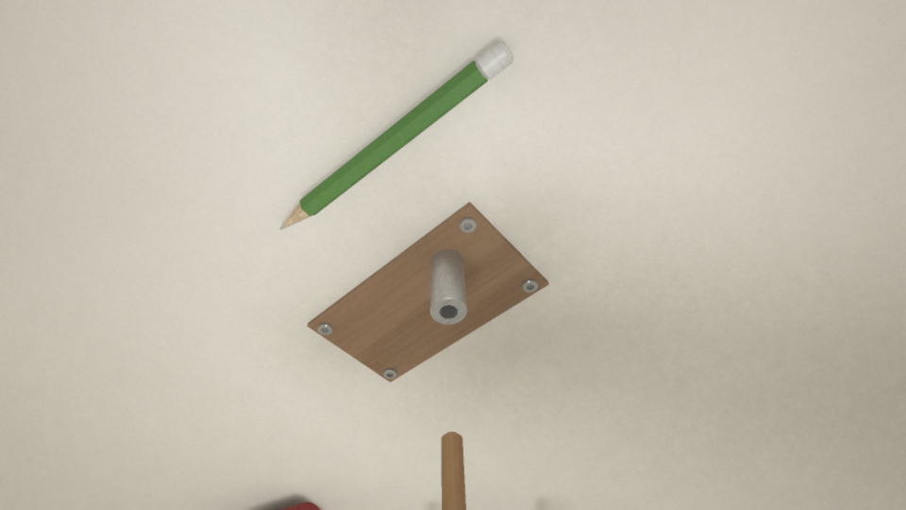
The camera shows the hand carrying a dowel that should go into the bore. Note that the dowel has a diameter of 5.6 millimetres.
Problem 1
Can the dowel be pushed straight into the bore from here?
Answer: Yes. It's lined up and straight, so push it straight in.
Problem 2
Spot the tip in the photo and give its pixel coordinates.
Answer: (451, 435)
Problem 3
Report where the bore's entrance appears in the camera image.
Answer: (448, 312)
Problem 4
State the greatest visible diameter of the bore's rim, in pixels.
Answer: 19
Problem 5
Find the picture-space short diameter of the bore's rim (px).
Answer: 14
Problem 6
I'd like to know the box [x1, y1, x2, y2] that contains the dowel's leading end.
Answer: [444, 431, 458, 439]
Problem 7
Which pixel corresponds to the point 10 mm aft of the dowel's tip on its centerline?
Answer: (452, 472)
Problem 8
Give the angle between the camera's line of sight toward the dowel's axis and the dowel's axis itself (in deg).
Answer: 57
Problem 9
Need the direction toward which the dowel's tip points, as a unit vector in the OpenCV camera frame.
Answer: [-0.02, -0.59, 0.80]
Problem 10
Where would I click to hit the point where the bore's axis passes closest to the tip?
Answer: (452, 435)
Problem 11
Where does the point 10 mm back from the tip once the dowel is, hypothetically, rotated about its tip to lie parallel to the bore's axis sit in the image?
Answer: (452, 472)
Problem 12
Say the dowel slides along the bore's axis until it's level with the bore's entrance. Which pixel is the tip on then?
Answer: (448, 311)
